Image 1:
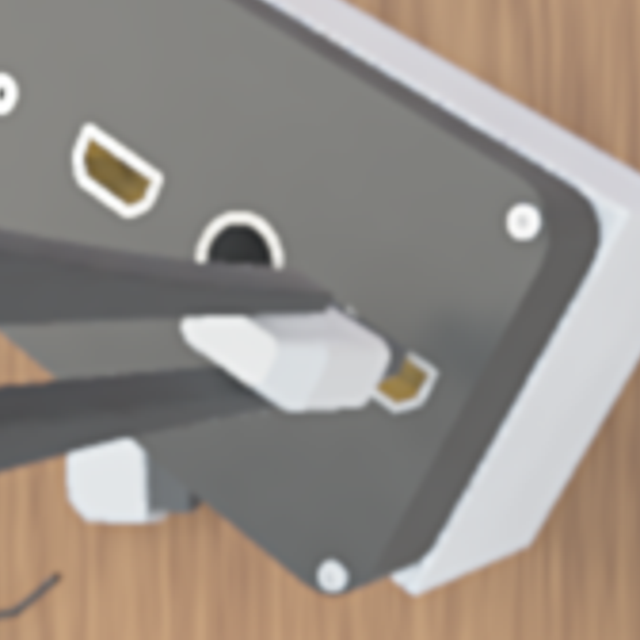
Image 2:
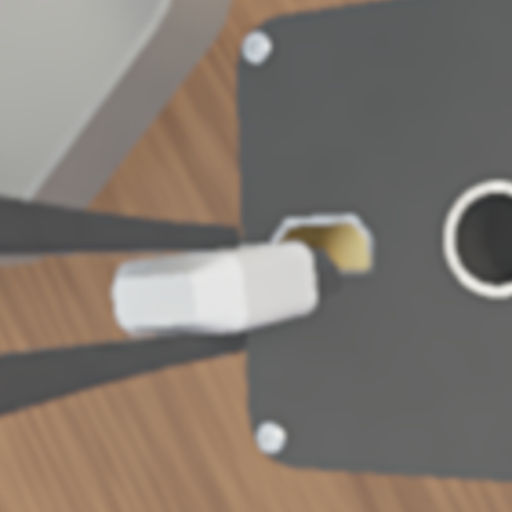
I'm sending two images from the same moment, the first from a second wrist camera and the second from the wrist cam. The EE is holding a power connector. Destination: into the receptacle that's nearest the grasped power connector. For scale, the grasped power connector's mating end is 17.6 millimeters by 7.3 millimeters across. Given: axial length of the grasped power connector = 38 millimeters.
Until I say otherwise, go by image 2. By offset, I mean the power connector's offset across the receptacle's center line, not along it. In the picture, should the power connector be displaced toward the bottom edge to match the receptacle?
No

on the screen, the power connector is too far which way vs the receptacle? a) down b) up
a

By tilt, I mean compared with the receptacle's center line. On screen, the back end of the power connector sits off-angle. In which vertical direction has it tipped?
Down
